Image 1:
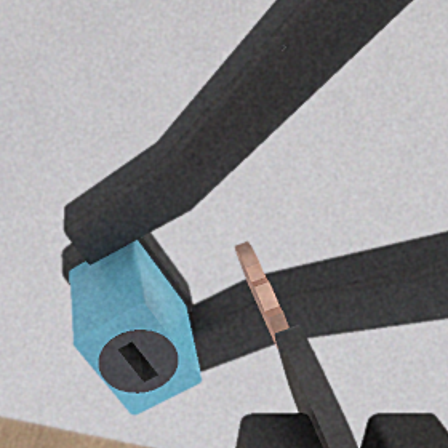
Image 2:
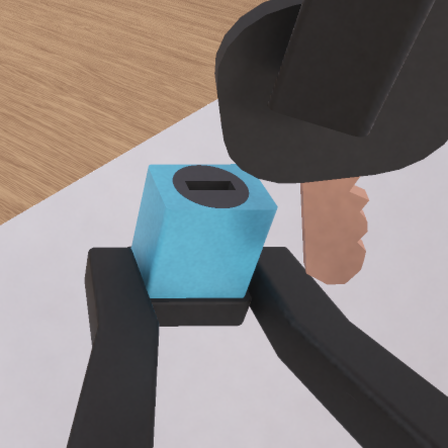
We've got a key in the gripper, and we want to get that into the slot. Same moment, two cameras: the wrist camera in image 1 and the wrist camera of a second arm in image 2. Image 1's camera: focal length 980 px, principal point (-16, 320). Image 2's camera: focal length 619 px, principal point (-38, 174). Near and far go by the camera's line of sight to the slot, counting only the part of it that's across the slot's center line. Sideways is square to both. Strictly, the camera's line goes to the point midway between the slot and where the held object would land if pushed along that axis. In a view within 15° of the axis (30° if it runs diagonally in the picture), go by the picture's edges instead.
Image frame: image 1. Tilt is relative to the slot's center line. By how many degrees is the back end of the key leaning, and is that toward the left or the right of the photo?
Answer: 7°, toward the right.
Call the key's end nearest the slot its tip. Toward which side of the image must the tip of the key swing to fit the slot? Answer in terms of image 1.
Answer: Right
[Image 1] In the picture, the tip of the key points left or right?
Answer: left
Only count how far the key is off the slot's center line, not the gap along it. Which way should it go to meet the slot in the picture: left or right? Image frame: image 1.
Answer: Left
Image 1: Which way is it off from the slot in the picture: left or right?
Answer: Right
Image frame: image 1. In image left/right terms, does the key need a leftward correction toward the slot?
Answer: Yes
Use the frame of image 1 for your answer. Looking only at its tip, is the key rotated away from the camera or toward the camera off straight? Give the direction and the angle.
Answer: Toward the camera, 18°
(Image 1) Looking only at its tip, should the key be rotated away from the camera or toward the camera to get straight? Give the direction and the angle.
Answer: Away from the camera, 18°
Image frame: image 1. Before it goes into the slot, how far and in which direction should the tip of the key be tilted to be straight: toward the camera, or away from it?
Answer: 18° away from the camera
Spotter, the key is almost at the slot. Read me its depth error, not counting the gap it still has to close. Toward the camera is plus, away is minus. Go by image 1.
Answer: +19 mm
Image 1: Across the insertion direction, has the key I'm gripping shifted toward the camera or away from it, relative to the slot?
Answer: It has shifted toward the camera.
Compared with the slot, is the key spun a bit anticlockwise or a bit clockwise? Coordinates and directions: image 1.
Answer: clockwise
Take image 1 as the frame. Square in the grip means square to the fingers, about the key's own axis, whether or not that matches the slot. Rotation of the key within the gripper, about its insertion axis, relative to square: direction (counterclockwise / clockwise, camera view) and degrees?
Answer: counterclockwise, 22°
